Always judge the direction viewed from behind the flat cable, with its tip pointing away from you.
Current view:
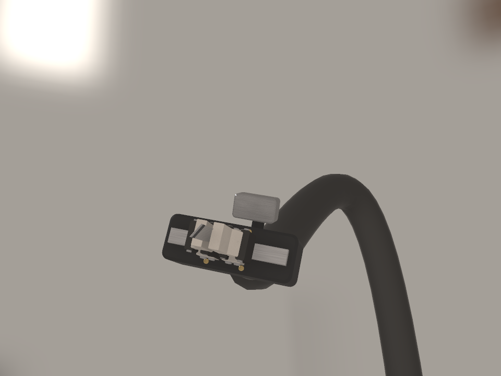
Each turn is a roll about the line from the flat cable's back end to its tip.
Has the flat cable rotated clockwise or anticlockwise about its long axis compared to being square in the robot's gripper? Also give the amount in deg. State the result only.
anticlockwise, 31°
